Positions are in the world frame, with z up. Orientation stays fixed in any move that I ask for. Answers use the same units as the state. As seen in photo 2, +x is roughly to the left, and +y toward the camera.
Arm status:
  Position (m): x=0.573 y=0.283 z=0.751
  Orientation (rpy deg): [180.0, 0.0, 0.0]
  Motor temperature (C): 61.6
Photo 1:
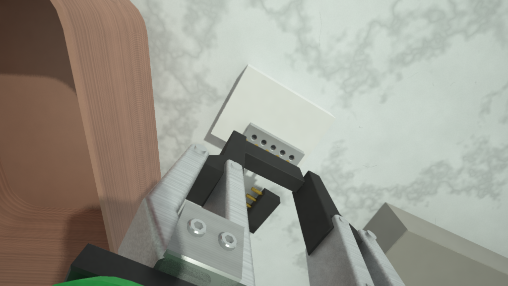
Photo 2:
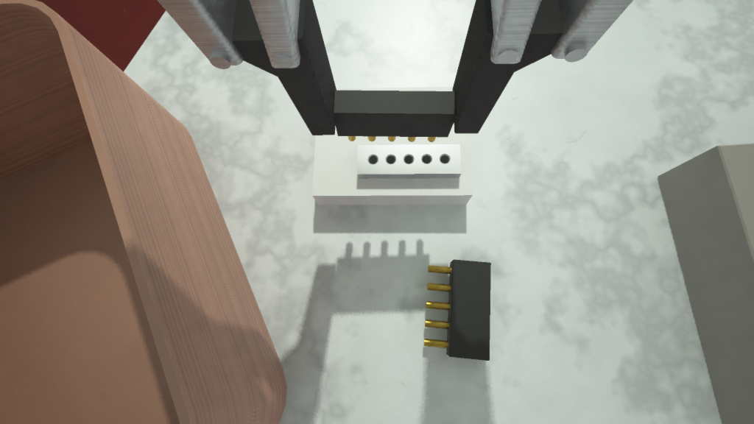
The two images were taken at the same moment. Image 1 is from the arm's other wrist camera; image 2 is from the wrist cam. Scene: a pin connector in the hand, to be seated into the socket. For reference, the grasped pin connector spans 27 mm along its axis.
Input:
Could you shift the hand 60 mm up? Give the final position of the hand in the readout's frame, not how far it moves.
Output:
x=0.573 y=0.283 z=0.811
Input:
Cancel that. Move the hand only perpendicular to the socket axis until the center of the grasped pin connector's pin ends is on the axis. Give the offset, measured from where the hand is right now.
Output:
x=-0.008 y=0.002 z=0.000
